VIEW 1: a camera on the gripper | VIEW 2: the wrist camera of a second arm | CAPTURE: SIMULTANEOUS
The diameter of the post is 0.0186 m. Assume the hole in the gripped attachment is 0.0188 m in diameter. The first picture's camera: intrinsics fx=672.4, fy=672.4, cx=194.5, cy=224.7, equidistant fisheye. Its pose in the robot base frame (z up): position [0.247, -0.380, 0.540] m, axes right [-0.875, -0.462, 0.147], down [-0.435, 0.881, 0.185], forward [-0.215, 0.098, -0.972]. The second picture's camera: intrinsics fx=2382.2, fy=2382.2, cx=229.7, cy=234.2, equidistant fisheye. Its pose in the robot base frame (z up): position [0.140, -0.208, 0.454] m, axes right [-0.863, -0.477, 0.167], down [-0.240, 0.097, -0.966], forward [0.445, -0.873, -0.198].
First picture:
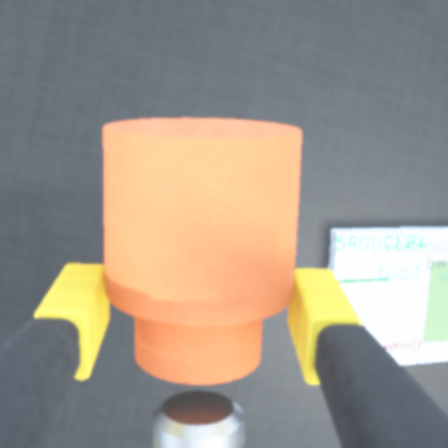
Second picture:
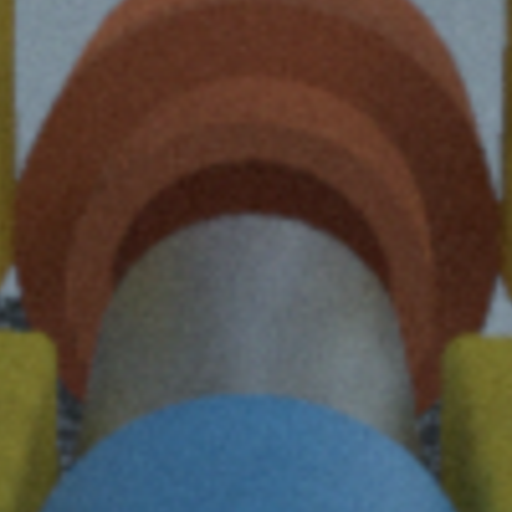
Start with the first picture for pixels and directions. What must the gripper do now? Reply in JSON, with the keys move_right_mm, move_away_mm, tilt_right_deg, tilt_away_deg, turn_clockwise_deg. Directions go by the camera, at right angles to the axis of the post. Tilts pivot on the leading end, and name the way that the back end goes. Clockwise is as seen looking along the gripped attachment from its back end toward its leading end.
{"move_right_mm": 0.0, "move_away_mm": 0.1, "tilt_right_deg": -2, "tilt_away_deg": -1, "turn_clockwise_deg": 0}
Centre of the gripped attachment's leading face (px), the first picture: (197, 356)
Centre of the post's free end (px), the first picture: (198, 407)
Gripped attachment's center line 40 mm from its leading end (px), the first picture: (202, 151)
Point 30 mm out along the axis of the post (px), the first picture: (196, 266)
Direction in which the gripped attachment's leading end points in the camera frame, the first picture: [-0.02, 0.97, 0.24]
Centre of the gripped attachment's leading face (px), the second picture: (250, 298)
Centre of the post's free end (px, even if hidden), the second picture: (249, 354)
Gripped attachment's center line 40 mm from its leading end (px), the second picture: (265, 162)
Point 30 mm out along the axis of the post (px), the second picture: (250, 227)
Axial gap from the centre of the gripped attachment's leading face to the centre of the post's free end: 11.6 mm
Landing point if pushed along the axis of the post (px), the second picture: (249, 352)
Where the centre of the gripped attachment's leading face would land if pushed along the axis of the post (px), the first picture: (198, 407)
